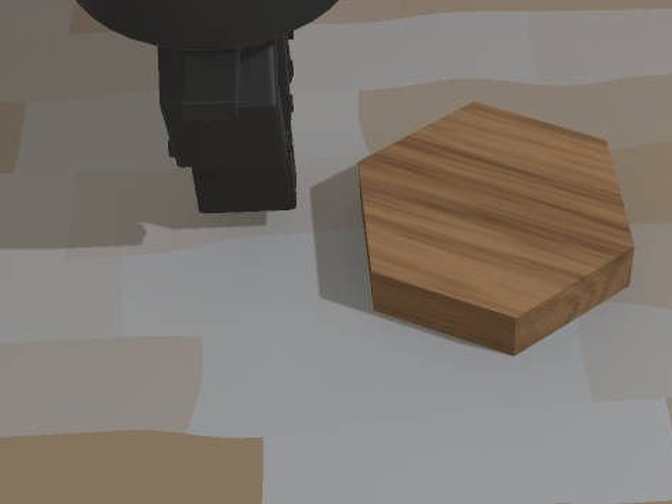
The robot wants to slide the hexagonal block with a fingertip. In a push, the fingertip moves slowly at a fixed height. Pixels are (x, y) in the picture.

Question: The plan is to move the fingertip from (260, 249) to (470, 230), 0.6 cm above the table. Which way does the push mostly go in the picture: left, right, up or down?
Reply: right

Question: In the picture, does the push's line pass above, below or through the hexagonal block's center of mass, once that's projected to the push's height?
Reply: Through it

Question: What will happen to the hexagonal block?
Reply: It slides along with almost no turn.
